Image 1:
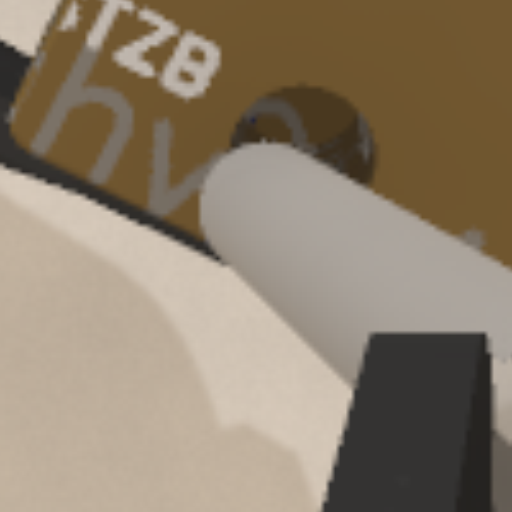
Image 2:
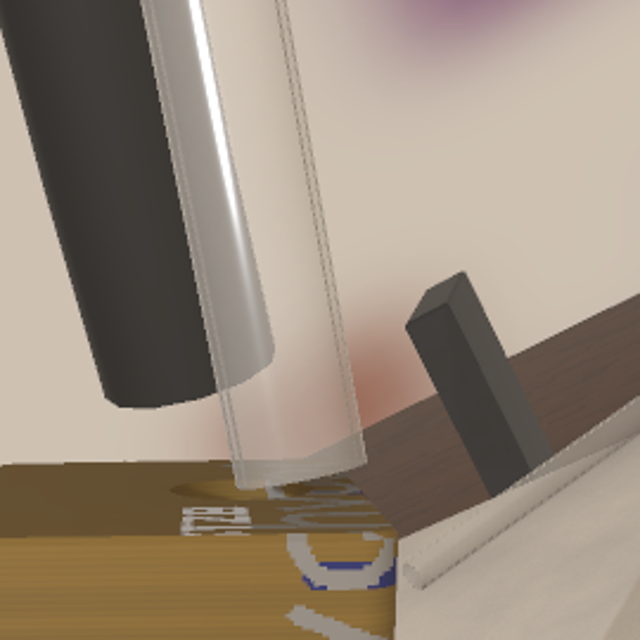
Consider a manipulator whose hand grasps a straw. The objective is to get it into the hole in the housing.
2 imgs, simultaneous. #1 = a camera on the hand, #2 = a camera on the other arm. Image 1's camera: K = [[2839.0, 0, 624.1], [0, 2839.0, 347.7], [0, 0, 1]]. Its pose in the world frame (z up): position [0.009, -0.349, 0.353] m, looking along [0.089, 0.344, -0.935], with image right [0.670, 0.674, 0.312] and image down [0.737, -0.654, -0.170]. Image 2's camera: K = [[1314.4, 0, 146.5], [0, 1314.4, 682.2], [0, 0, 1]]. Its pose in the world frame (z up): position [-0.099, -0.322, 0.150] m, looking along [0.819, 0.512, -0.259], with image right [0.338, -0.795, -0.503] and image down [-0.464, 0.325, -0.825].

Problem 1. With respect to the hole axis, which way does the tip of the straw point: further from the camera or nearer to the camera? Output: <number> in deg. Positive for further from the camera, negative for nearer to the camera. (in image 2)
-2
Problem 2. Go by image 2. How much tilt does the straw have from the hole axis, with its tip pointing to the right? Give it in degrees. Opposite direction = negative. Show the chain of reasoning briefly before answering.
Tip at (301,474)
30 mm back along its center line: (230,92)
If it were straight, that would be at (306,78)
The difference has a component of 76.3 px to the left
At about 13.09 px/mm, that's 76.3 / 13.09 = 5.8 mm
Its back end leans asin(5.8 / 30) = 11° that way, so its tip points to the right
=> 11
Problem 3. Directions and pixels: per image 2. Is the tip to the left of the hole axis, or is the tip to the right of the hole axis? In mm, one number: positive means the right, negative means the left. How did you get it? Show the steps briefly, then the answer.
Tip at (301,474), hole at (241,489)
Gap along the axis ≈ 1.2 mm
Pushed straight in, it lands at (301,489)
Its miss has a component of 59.6 px to the right
Scale that way ≈ 12.09 px/mm
Offset = 59.6 / 12.09 = 4.9 mm
=> 4.9
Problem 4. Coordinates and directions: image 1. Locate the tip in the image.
(265,208)
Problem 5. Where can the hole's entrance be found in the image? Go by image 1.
(302,157)
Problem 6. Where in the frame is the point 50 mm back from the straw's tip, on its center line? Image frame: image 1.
(368,285)
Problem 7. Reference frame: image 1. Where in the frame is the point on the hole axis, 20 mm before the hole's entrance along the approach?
(305,218)
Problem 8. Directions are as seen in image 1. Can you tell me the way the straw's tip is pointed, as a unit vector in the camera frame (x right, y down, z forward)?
[-0.25, -0.15, 0.96]
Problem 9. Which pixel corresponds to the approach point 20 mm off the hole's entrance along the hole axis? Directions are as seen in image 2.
(241,236)
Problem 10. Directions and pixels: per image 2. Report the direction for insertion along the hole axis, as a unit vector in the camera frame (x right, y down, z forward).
[0.02, 0.96, 0.28]
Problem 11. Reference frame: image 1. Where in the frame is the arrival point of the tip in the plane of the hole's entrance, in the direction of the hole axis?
(266,204)
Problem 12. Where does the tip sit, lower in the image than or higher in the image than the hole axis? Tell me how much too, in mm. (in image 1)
lower, 3.9 mm
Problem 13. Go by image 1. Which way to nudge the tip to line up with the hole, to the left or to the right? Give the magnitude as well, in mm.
right, 3.1 mm
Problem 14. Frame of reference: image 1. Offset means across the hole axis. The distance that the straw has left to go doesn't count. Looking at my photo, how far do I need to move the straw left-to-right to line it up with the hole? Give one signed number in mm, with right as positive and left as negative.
+3.1 mm
